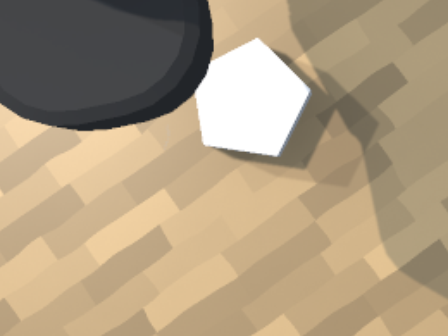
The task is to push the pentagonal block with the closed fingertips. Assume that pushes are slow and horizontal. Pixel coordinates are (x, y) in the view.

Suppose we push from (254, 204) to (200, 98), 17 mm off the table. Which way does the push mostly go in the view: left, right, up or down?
up

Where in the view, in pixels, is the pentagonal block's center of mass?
(250, 101)

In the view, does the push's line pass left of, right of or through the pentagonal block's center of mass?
Left of it

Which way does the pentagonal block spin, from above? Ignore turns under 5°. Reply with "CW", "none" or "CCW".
CW
